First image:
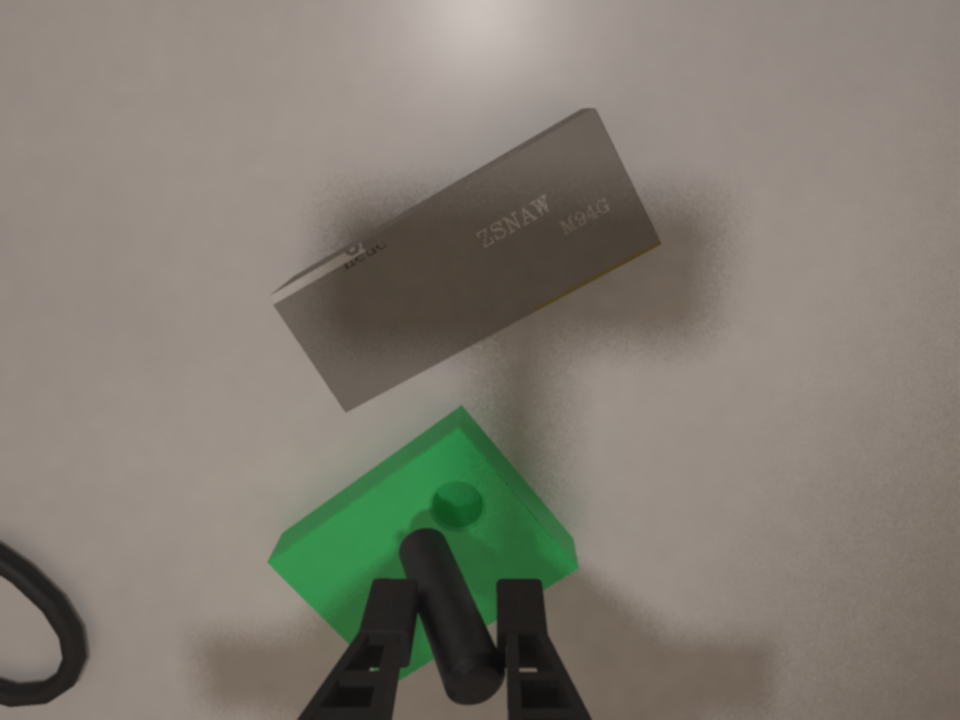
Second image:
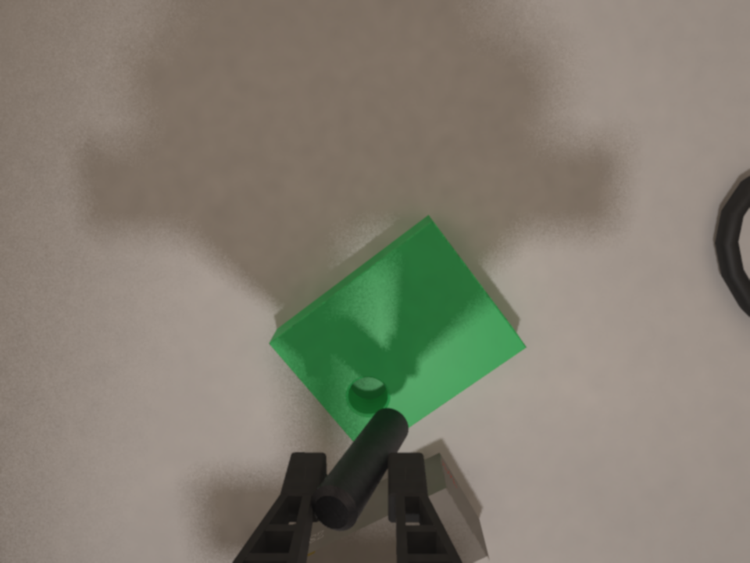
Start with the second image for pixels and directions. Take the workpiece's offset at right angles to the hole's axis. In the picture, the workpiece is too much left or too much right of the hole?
Too much right
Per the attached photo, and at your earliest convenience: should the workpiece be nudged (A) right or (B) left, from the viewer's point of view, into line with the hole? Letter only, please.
B
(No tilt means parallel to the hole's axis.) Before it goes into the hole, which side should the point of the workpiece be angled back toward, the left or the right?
It should be angled back toward the left.
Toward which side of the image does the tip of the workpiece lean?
Right
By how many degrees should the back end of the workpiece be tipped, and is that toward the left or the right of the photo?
18°, toward the right.
